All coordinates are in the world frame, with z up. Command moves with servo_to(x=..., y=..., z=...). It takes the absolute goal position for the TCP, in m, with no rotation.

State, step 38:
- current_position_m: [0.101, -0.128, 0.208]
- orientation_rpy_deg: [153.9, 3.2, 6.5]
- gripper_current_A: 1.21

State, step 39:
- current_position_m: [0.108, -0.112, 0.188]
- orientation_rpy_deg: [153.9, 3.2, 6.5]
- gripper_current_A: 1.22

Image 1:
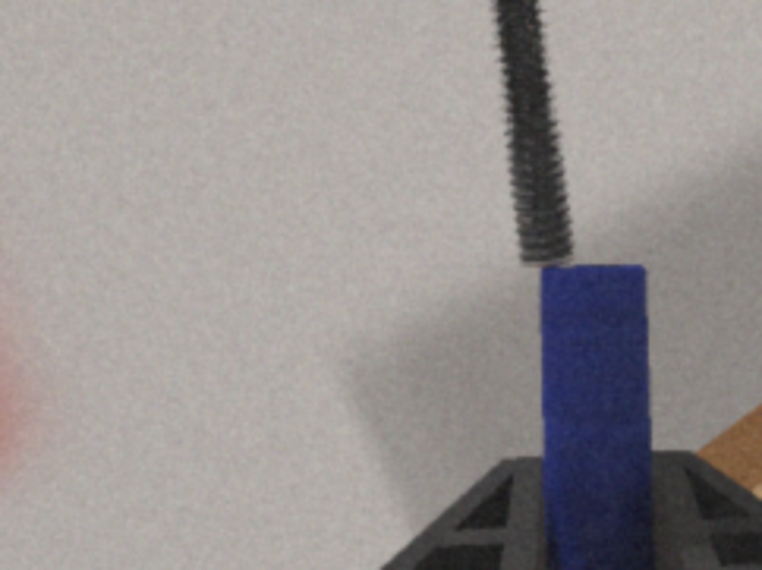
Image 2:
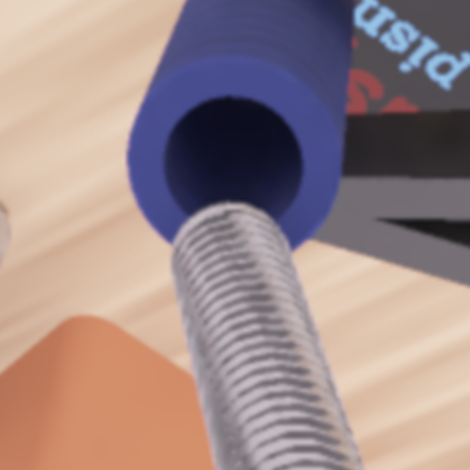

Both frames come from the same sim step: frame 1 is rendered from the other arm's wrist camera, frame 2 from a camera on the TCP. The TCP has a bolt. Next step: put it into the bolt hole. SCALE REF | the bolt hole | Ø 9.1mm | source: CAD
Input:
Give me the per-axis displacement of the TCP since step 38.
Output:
[0.007, 0.016, -0.020]

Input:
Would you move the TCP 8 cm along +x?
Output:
servo_to(x=0.188, y=-0.112, z=0.188)

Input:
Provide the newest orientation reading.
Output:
[153.9, 3.2, 6.5]
